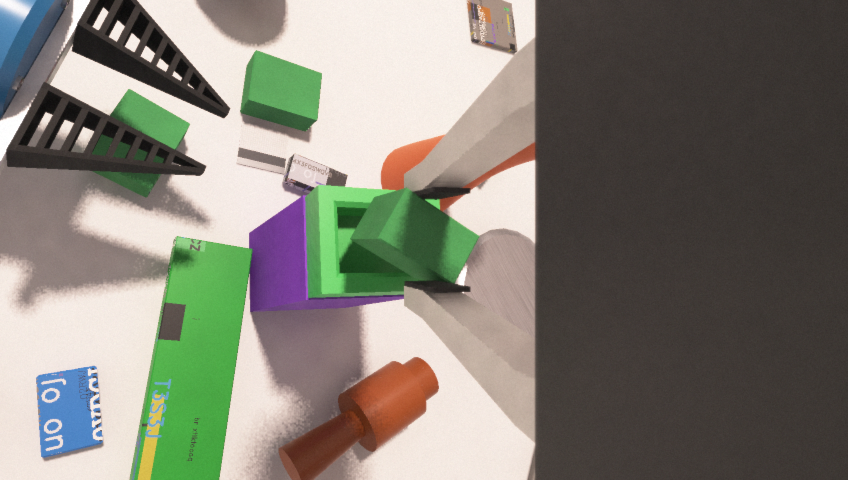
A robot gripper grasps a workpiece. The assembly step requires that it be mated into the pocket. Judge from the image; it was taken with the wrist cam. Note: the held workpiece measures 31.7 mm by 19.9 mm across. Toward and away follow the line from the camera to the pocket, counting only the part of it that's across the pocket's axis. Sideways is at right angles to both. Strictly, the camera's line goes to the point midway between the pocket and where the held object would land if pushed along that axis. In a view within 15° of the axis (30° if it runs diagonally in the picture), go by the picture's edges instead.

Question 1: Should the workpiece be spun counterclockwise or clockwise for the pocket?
Counterclockwise

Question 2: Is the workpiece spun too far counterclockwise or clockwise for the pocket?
Clockwise

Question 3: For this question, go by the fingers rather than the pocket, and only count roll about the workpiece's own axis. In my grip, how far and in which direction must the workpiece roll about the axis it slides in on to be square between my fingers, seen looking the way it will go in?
31° counterclockwise

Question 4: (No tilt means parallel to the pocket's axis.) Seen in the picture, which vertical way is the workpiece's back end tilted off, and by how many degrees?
Down, 7°

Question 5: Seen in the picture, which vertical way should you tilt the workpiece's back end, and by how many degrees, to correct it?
Up, 7°

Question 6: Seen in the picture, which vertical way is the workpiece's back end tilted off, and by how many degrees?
Down, 7°

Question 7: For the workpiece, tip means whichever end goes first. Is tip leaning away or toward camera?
away

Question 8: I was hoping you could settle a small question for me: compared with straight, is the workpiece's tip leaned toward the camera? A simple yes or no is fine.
No

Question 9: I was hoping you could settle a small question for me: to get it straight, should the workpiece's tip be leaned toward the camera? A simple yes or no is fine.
Yes

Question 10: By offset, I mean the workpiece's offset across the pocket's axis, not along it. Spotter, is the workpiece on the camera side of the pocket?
No

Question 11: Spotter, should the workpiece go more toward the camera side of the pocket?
Yes

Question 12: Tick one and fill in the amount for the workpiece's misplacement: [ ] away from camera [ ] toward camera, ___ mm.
Away from camera, 2.2 mm
